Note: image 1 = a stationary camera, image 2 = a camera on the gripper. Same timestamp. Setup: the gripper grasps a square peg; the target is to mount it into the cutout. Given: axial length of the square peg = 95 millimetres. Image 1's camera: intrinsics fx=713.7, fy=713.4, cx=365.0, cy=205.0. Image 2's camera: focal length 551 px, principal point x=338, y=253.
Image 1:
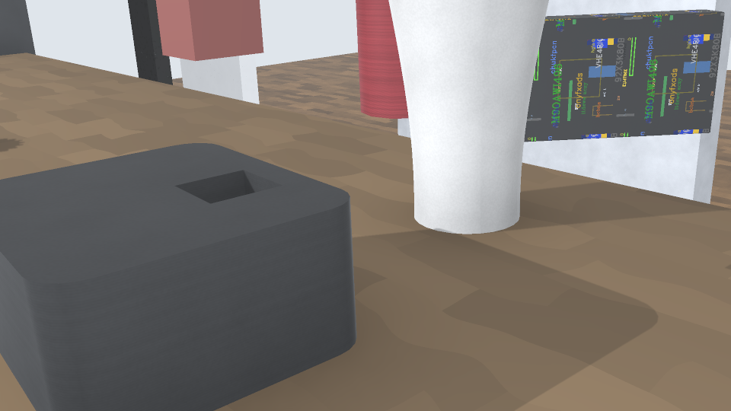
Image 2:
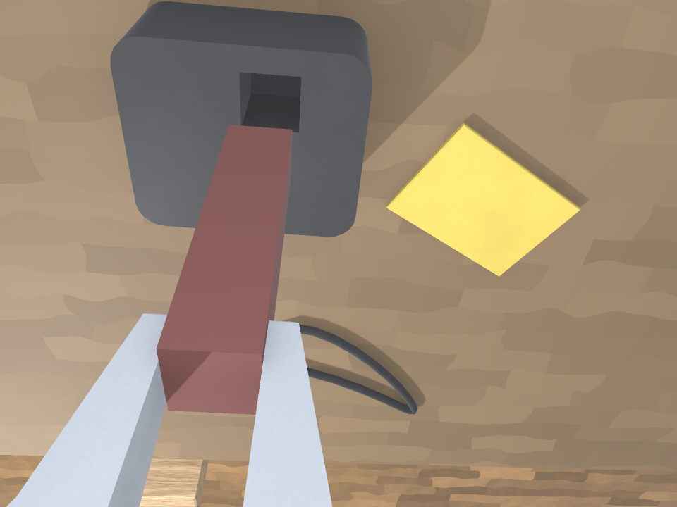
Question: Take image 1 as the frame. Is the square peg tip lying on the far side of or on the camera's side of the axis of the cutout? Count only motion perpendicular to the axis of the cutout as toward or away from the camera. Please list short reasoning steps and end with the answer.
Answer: Image 1: tip at x=212, y=53, cutout at x=228, y=185
Image 2: tip at x=261, y=154, cutout at x=270, y=103
Let g be the gap along the axis, d the offset away from image 1's camera, and s the offset to the right in image 1
s ≈ -0.4 mm
In image 1 it looks 37.2 mm out along the axis: 0.96 g + 0.29 d = 37.2
In image 2 it looks 0.6 mm across the axis (right is positive): -0.96 d + 0.27 s = 0.6
Solving: g = 39.0 mm, d = -0.7 mm
So: Camera's side
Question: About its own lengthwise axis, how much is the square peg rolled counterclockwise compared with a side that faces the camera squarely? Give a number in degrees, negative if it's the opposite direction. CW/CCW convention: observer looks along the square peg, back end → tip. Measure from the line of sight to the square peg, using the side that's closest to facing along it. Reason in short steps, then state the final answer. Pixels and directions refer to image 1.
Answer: Across its tip, its midline runs from x=178, y=57 to x=245, y=50
Square to the camera, that would run from x=174, y=56 to x=249, y=51
So it's rolled about 26° counterclockwise
So: 26
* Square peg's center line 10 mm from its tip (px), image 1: x=209, y=17
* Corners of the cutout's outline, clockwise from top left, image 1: x=174, y=185, x=243, y=169, x=282, y=185, x=210, y=203
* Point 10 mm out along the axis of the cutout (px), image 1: x=224, y=153
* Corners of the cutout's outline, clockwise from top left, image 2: x=239, y=71, x=301, y=77, x=298, y=132, x=241, y=128
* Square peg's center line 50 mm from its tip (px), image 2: x=241, y=246
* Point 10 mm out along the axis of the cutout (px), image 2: x=267, y=114
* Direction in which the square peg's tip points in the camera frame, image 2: [0.00, -0.64, 0.77]
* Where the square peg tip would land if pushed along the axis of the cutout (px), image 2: x=271, y=105
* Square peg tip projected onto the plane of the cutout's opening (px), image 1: x=227, y=186
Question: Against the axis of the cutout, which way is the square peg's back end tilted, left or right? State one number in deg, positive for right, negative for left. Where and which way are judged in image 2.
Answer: 0
